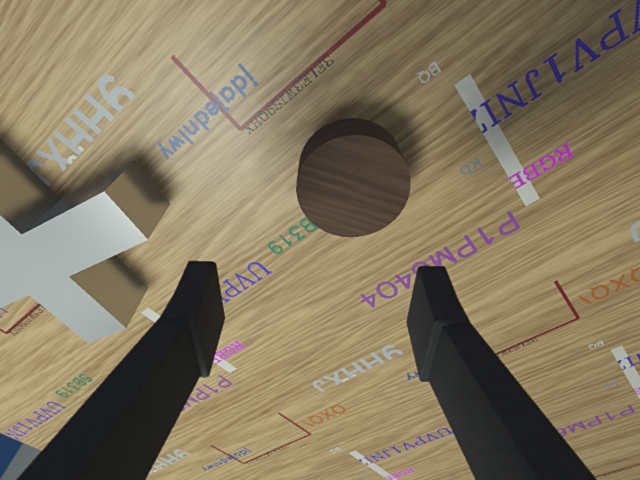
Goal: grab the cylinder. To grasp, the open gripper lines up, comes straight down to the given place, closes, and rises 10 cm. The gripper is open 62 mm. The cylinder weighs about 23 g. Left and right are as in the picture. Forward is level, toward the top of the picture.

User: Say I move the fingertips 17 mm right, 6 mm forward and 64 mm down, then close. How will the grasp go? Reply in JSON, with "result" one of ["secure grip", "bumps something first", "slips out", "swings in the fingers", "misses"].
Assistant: {"result": "secure grip"}

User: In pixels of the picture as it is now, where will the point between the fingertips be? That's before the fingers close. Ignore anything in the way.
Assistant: [356, 186]

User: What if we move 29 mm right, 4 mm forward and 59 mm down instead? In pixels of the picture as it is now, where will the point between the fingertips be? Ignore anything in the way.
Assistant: [383, 196]

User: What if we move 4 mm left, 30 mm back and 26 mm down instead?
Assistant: [307, 303]

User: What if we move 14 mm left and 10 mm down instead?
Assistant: [276, 274]
